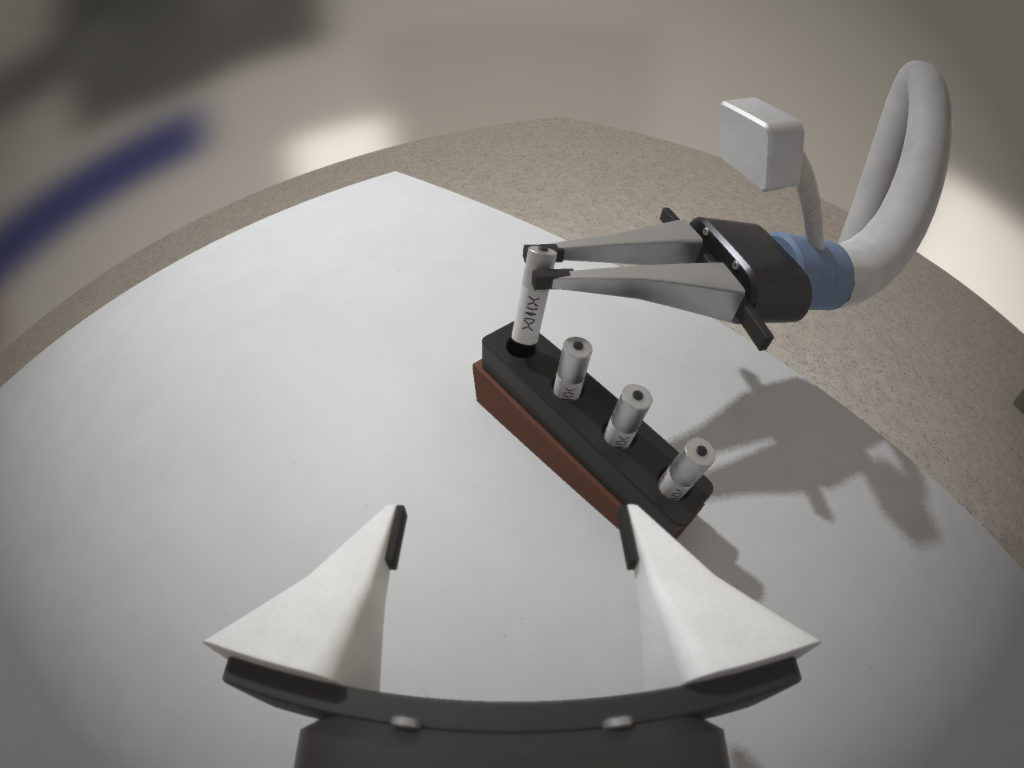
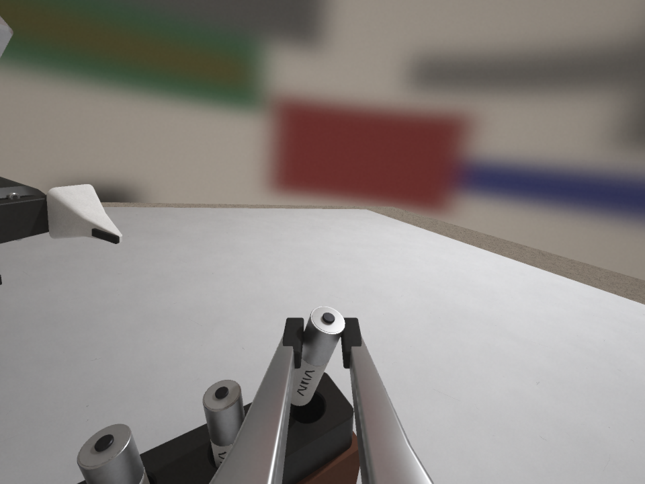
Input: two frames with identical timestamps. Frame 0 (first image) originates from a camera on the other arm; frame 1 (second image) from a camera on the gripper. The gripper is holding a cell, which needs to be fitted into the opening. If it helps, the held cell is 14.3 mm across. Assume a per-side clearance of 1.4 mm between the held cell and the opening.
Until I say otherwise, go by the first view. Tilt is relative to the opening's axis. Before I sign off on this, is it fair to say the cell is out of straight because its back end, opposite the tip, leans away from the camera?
Yes
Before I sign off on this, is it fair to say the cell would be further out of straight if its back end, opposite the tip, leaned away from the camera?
Yes
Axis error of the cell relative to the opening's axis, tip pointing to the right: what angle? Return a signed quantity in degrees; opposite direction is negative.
-5
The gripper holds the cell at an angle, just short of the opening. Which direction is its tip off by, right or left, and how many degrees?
Left, 5 degrees
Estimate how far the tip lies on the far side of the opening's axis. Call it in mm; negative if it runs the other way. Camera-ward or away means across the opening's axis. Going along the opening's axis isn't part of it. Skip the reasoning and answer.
-4
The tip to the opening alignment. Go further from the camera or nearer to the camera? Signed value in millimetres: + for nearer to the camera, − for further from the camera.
-4
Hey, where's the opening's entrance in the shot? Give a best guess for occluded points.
(521, 345)
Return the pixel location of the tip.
(524, 338)
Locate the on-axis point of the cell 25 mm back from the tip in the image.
(533, 296)
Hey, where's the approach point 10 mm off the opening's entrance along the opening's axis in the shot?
(523, 333)
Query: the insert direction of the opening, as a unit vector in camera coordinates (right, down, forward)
[-0.05, 0.63, 0.78]
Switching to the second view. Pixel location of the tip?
(298, 390)
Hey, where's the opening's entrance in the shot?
(307, 405)
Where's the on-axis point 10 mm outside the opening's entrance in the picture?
(306, 390)
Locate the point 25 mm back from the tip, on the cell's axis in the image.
(311, 358)
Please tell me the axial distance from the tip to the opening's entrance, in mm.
10 mm
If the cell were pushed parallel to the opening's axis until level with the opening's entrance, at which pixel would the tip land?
(298, 405)
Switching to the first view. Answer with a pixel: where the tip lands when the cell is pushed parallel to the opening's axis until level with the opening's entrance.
(523, 351)
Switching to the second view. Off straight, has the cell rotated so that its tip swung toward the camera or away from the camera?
Away from the camera
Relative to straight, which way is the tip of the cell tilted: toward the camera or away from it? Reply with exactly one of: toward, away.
away
